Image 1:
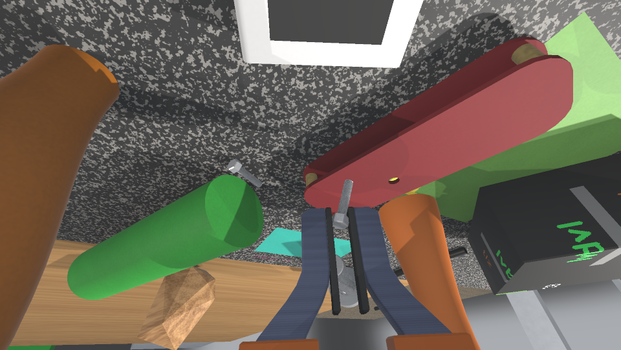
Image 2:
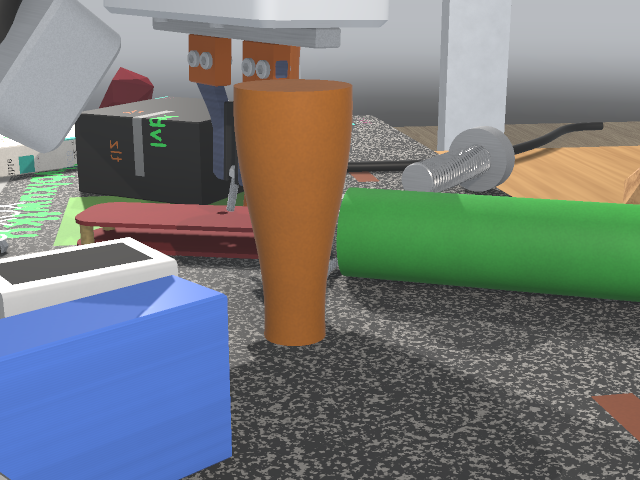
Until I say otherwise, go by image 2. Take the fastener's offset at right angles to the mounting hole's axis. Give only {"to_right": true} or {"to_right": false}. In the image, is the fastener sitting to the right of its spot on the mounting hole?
{"to_right": true}
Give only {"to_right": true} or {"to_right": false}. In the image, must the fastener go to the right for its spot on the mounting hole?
{"to_right": false}
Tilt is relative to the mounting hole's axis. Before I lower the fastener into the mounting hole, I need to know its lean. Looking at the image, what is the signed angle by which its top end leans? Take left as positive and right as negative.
-10°
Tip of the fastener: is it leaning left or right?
Left.
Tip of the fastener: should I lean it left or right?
Right.
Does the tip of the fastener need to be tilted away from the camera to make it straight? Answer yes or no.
no
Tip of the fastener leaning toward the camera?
No
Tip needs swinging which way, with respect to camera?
Toward the camera.
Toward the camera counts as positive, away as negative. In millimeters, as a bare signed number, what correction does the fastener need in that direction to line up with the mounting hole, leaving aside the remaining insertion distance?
-22
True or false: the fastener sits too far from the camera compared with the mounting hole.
False
